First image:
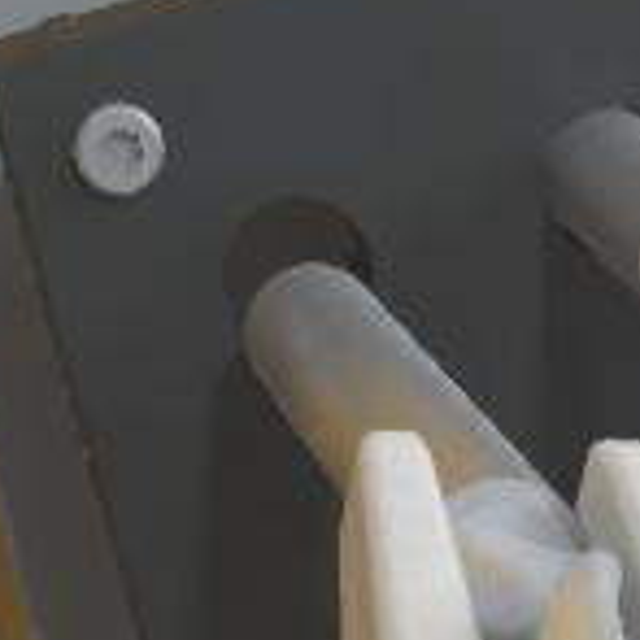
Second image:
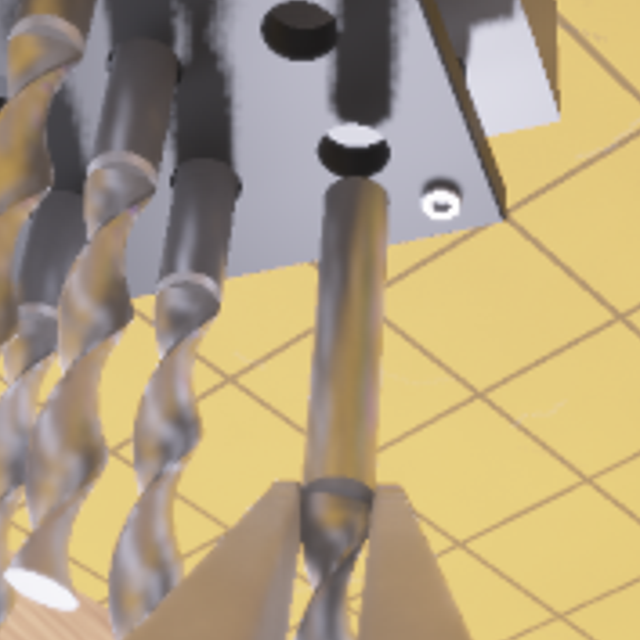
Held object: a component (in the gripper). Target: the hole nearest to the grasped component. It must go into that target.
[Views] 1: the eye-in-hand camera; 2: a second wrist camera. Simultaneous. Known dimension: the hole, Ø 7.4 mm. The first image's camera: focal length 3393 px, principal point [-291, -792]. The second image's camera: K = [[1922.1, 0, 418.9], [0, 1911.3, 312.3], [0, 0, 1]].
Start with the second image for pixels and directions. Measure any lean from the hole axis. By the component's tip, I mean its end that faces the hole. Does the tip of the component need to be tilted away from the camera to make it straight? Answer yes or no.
yes
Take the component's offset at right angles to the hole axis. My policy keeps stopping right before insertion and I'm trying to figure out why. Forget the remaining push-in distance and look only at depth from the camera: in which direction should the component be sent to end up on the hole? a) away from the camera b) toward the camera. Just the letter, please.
a
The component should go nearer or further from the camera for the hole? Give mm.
Further, 0.8 mm.
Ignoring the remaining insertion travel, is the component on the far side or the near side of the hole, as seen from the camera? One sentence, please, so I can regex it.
It is on the near side.
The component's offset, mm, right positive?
0.7 mm
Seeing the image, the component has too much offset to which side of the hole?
The right
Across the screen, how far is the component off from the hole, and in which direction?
0.7 mm to the right
